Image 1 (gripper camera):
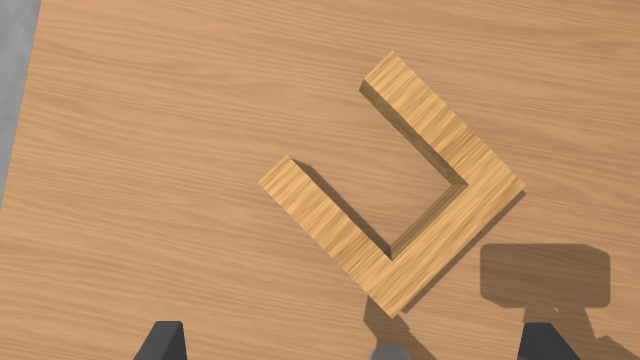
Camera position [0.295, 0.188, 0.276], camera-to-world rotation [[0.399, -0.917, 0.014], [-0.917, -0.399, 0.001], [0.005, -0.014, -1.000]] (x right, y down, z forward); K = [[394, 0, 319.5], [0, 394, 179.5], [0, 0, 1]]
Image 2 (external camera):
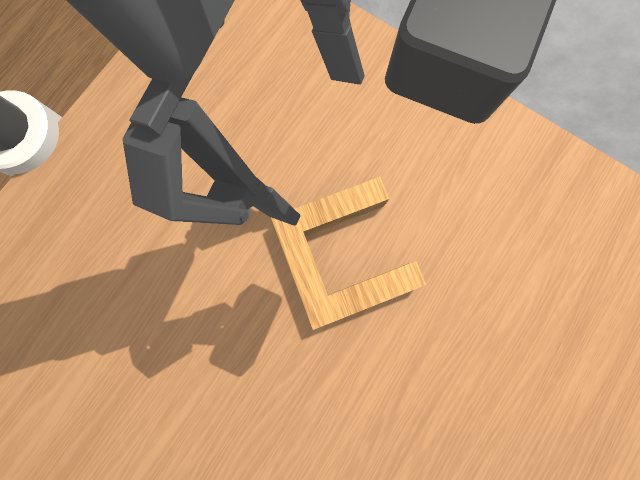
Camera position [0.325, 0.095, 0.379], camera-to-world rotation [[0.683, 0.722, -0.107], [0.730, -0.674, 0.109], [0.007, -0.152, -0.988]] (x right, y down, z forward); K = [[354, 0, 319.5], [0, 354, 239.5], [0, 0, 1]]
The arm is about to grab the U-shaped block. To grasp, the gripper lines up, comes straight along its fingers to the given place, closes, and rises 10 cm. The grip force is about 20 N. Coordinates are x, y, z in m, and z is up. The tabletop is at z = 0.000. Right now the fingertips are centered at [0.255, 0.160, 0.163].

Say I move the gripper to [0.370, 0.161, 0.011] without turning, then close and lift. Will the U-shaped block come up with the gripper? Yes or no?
Yes

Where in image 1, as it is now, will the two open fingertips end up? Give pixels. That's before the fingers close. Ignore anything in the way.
[329, 98] and [468, 99]

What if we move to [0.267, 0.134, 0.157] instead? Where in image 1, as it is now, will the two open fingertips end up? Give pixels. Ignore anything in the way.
[287, 342] and [597, 344]

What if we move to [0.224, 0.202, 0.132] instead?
[74, 348] and [333, 349]
